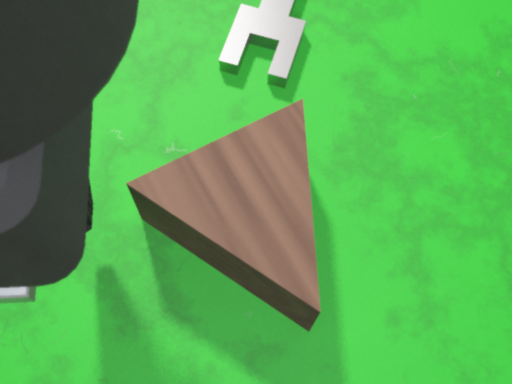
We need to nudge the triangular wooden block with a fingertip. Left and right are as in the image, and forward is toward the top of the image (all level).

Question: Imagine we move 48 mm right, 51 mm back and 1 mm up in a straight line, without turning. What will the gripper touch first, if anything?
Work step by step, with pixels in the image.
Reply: Path of the gripper's tip: (84, 216) to (213, 362)
Height above the table: 18 mm to 19 mm
Nothing is in the way.
Answer: Nothing
